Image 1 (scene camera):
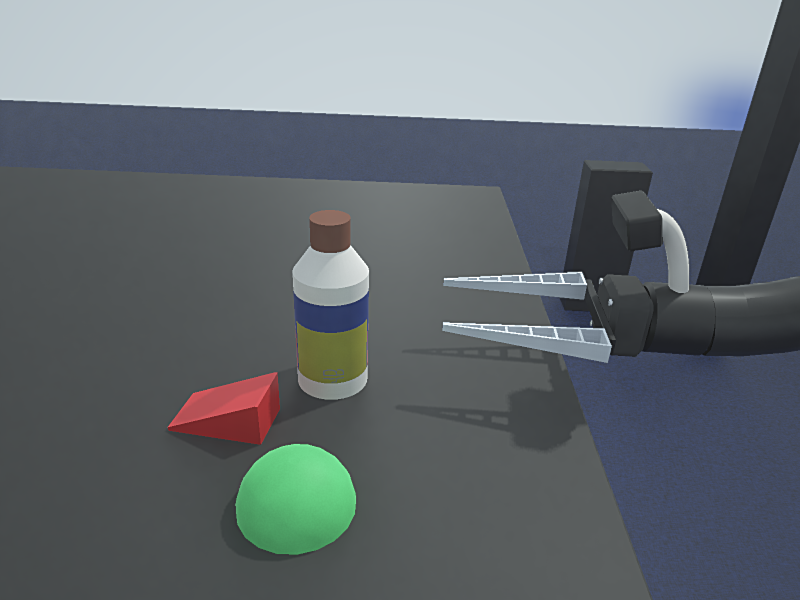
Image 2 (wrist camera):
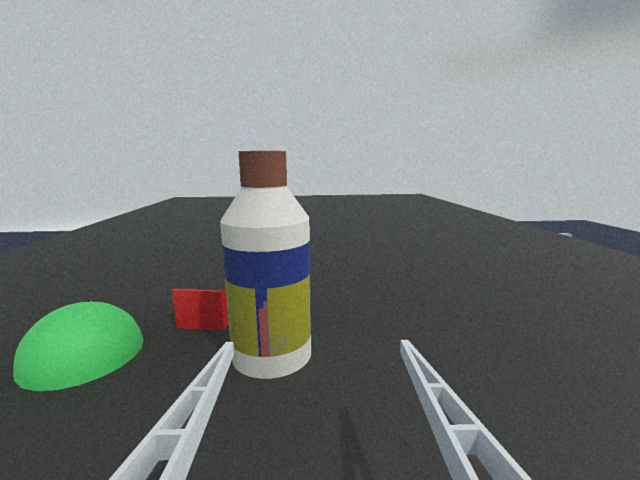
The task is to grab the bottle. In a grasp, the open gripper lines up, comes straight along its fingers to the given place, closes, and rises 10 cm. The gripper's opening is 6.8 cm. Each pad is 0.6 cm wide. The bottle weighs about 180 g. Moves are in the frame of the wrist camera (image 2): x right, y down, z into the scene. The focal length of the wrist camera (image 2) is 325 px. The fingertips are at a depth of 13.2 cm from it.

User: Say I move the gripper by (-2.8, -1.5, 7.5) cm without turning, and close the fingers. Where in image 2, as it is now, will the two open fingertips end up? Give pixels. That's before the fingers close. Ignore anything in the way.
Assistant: (220, 285) and (327, 284)

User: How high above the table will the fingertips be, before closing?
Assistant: 5.3 cm

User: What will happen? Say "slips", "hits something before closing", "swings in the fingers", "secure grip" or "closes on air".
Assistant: secure grip

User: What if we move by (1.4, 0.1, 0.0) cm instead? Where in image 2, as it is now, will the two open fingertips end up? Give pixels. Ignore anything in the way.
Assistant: (268, 349) and (435, 347)

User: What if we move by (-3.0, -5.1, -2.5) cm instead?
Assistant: (123, 217) and (329, 215)
